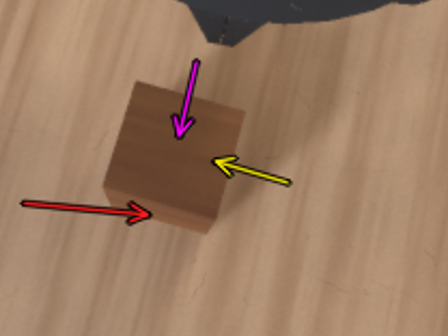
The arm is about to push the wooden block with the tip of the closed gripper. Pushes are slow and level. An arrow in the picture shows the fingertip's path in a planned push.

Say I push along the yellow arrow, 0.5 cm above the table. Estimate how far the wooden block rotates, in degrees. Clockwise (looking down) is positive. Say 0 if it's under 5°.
-6
